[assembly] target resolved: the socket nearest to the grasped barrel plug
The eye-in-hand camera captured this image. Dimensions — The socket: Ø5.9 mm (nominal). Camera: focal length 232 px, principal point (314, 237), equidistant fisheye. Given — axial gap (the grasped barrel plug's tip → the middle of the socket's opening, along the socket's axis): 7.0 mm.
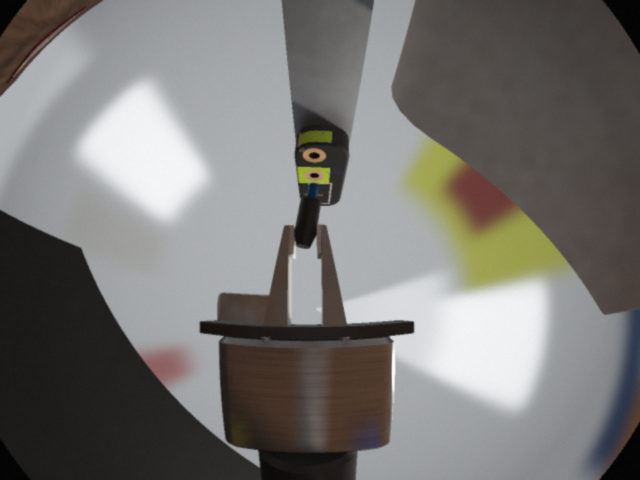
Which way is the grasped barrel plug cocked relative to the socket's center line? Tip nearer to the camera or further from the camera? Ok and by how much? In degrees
0°
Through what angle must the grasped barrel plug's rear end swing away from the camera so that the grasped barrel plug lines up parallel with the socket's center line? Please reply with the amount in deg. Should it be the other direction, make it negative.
0
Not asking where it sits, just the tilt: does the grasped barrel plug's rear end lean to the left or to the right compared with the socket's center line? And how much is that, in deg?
left, 5°
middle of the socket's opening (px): (314, 175)
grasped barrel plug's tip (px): (313, 184)
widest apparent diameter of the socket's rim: 10 px
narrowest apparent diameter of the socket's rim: 5 px
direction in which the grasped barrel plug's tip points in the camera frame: [0.15, -0.94, 0.29]
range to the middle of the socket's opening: 13.6 cm
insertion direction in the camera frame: [0.05, -0.95, 0.30]
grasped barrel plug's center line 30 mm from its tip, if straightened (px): (310, 234)
